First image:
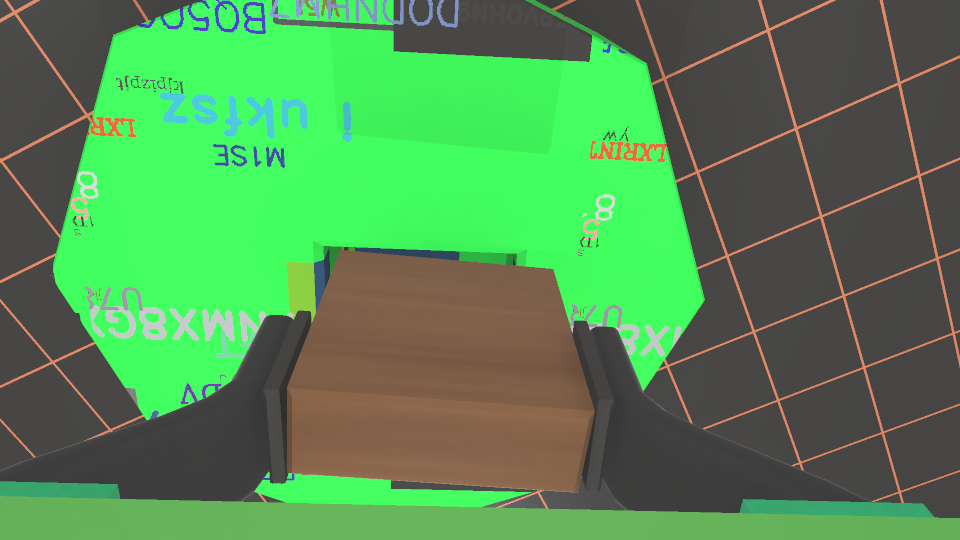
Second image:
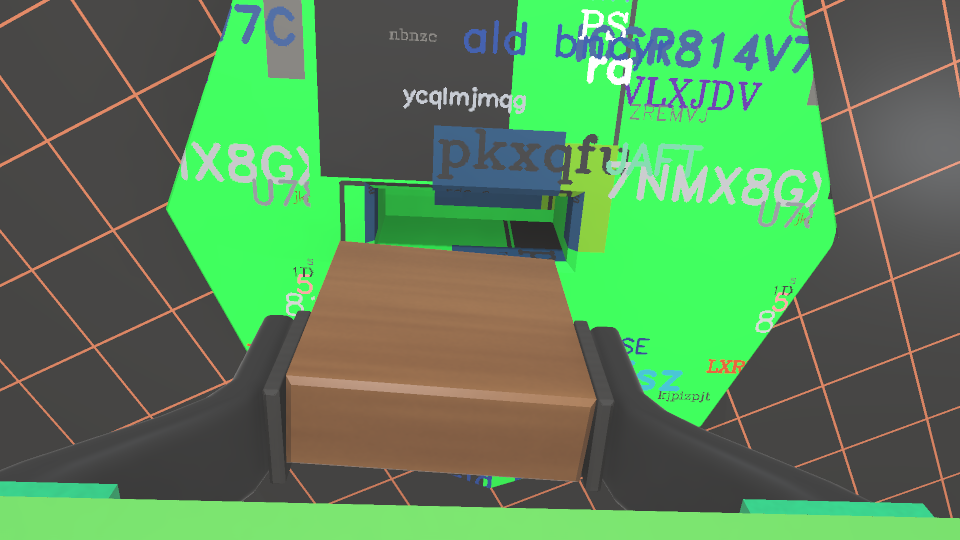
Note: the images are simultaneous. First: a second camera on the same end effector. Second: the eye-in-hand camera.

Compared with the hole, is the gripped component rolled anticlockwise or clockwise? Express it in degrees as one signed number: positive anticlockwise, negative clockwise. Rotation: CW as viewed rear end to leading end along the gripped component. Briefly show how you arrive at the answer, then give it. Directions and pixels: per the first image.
Across its leading end, its midline runs from (344, 282) to (543, 299)
Matched to the hole, that would run from (344, 286) to (543, 294)
So it's rolled about 3° clockwise
Answer: -3

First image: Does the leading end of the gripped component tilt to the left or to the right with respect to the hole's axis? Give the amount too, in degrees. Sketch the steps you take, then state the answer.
Leading end at (444, 290)
30 mm back along its center line: (441, 384)
If it were straight, that would be at (441, 384)
The difference has a component of 0.0 px to the left
At about 7.12 px/mm, that's 0.0 / 7.12 = 0.0 mm
Its rear end leans asin(0.0 / 30) = 0° that way
Answer: 0°

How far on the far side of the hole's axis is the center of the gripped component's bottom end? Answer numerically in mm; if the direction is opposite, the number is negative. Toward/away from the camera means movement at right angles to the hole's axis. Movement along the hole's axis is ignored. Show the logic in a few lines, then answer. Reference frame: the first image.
The first image: leading end at (444, 290), hole at (419, 284)
The second image: leading end at (445, 281), hole at (473, 228)
Let g be the gap along the axis, d the offset away from the first image's camera, and s the offset to the right in the first image
s ≈ 4.8 mm
In the first image it looks 0.6 mm out along the axis: 0.43 g + 0.9 d - 0.03 s = 0.6
In the second image it looks 9.1 mm out along the axis: 0.36 g - 0.92 d - 0.13 s = 9.1
Solving: g = 13.1 mm, d = -5.4 mm
Answer: -5.4

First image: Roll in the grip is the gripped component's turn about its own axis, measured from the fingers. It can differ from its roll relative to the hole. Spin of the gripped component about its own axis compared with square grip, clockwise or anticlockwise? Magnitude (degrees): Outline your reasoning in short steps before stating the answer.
Across its leading end, its midline runs from (344, 282) to (543, 299)
Square in the fingers, that would run from (344, 286) to (543, 294)
So it's rolled about 3° clockwise
Answer: clockwise, 3°
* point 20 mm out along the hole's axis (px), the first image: (414, 334)
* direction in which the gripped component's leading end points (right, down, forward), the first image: [-0.03, -0.41, 0.91]
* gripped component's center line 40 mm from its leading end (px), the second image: (439, 416)
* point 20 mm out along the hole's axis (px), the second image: (475, 272)
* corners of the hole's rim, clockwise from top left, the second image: (373, 190), (575, 199), (567, 265), (373, 257)
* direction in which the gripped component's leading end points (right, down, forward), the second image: [-0.03, -0.41, 0.91]
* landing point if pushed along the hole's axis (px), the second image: (446, 253)
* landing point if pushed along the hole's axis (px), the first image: (445, 261)

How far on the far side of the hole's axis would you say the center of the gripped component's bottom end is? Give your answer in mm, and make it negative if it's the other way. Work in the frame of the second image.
5.0

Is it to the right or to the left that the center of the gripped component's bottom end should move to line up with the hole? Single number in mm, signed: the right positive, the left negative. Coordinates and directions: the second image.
5.2

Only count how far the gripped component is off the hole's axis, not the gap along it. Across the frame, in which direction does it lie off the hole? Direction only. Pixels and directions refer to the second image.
left
